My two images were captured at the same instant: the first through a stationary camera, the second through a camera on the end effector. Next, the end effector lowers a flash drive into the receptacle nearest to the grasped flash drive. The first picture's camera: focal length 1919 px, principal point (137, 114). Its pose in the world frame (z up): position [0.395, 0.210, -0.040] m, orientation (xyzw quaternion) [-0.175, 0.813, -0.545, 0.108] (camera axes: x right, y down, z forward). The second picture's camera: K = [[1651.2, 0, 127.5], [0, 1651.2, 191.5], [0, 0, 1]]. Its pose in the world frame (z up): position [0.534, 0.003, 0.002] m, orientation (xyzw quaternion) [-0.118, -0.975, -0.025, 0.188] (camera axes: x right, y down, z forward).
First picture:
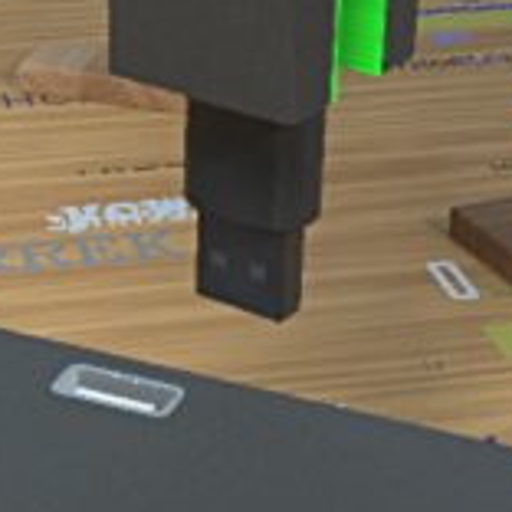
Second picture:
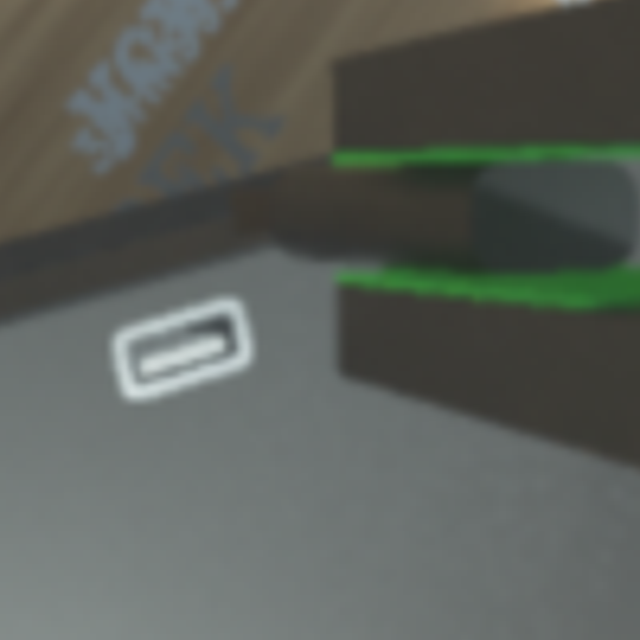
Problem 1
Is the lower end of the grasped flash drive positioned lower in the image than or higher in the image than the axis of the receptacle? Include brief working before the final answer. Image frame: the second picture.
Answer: Tip at (285, 208), receptacle at (183, 348)
Gap along the axis ≈ 7.8 mm
Pushed straight in, it lands at (250, 207)
Its miss has a component of 148.1 px toward the top of the picture
Scale that way ≈ 9.65 px/mm
Offset = 148.1 / 9.65 = 15.3 mm
=> Higher
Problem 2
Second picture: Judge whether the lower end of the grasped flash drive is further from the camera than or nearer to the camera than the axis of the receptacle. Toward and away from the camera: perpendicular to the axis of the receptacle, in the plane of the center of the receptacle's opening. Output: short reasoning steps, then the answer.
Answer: The second picture: tip at (285, 208), receptacle at (183, 348)
The first picture: tip at (247, 302), receptacle at (117, 390)
Let g be the gap along the axis, d the offset away from the second picture's camera, and s the offset downward in the second picture
s ≈ -15.3 mm
In the second picture it looks 6.8 mm out along the axis: 0.41 g + 0.91 d + 0.1 s = 6.8
In the first picture it looks 10.2 mm out along the axis: 0.86 g - 0.36 d - 0.36 s = 10.2
Solving: g = 7.8 mm, d = 5.6 mm
=> Further
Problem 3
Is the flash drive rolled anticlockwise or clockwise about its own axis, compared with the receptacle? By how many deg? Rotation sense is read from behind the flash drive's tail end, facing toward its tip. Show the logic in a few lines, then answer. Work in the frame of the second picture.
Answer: Across its tip, its midline runs from (284, 186) to (285, 231)
Matched to the receptacle, that would run from (280, 186) to (289, 230)
So it's rolled about 12° clockwise
=> 12° clockwise
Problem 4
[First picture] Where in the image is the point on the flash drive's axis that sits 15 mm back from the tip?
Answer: (252, 184)
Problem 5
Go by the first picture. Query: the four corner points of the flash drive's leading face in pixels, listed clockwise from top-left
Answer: (193, 294), (215, 280), (301, 310), (280, 325)
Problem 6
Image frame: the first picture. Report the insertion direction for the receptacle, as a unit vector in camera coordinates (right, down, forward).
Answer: [-0.01, 0.92, 0.38]
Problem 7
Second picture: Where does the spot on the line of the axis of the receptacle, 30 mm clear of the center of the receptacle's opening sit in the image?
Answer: (324, 380)
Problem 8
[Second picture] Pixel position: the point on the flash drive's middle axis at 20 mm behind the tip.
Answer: (388, 211)
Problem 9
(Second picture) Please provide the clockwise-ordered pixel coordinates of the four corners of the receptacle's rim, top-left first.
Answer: (122, 340), (232, 307), (242, 355), (133, 390)
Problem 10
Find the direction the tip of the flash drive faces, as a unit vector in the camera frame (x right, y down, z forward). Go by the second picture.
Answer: [-0.37, 0.00, 0.93]
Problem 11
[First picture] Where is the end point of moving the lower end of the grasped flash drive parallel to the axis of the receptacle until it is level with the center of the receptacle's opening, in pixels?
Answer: (244, 361)
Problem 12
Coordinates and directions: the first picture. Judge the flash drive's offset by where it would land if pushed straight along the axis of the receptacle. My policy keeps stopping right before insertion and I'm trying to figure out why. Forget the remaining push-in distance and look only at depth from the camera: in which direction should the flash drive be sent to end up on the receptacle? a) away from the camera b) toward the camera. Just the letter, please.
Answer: b
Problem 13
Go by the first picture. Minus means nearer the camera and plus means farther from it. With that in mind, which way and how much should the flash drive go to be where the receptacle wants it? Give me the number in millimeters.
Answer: -7.3 mm
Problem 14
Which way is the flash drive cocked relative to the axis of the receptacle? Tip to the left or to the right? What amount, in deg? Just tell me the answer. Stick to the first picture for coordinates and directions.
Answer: 0°
